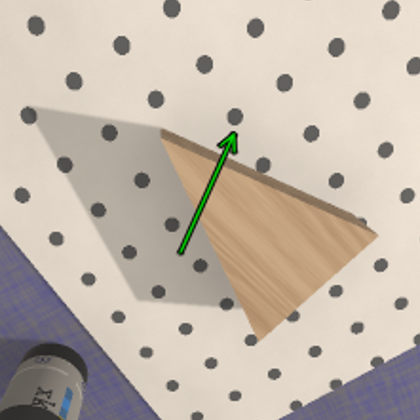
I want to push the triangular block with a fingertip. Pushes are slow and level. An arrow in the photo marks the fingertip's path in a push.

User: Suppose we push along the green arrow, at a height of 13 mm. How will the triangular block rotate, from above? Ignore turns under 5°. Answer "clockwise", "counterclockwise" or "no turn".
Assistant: clockwise
